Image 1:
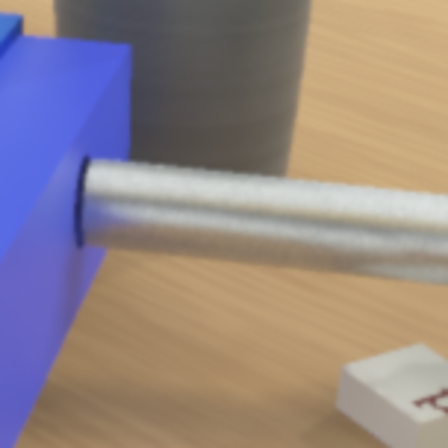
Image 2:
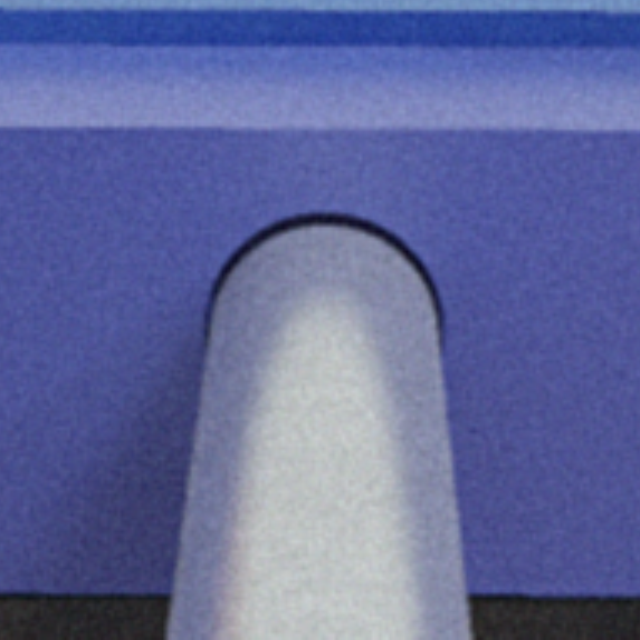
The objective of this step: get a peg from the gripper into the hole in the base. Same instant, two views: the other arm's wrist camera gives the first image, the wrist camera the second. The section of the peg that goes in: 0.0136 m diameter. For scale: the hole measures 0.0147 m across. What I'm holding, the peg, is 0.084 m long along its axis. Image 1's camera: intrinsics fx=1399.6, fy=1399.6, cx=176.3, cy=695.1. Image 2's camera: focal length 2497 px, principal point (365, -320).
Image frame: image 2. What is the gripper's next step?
It's lined up and straight, so push it straight in.
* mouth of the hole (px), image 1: (83, 202)
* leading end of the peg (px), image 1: (91, 203)
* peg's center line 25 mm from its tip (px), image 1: (243, 219)
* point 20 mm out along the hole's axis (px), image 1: (204, 215)
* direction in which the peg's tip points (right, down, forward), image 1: [-0.99, -0.14, 0.09]
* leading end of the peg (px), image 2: (324, 335)
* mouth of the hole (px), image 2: (324, 328)
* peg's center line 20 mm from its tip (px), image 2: (321, 471)
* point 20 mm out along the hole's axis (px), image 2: (321, 461)
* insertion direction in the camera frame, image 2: [-0.01, -0.10, 1.00]
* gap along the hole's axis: 1.3 mm
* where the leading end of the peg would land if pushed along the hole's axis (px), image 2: (324, 327)
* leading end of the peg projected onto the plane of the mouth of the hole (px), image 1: (83, 202)
